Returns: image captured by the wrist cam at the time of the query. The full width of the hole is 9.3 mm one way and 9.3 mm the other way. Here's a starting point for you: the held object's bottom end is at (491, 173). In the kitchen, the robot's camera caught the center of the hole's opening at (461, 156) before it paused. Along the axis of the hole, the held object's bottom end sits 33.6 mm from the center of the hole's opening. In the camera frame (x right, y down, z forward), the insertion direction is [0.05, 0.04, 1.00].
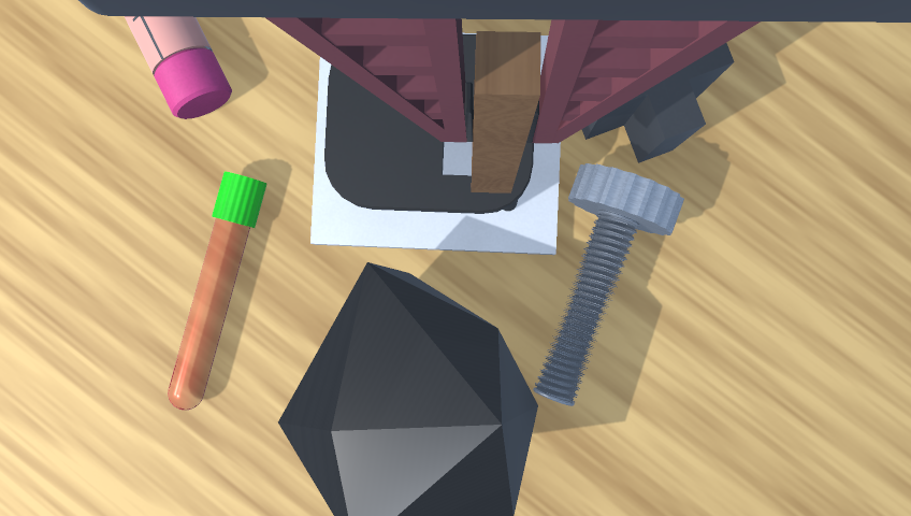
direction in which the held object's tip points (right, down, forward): [0.01, 0.11, 0.99]
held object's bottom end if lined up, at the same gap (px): (454, 130)
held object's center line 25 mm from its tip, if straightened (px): (490, 152)
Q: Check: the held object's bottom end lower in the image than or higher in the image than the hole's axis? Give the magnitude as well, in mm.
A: 9.0 mm lower
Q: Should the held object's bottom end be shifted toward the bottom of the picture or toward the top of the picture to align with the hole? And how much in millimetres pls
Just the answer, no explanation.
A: 9.0 mm up
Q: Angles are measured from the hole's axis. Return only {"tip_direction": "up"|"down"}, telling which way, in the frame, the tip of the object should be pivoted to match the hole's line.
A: {"tip_direction": "up"}
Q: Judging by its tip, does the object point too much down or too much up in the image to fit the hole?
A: down
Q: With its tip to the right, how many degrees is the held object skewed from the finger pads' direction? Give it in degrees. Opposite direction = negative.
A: -1
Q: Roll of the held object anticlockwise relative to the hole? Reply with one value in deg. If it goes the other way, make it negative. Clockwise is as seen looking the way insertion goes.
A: 1
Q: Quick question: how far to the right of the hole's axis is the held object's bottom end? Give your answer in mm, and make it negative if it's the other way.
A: 7.7
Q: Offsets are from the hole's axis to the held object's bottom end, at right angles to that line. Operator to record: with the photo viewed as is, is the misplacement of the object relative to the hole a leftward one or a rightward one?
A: Rightward
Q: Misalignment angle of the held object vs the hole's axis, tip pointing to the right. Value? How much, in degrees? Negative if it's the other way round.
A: -2
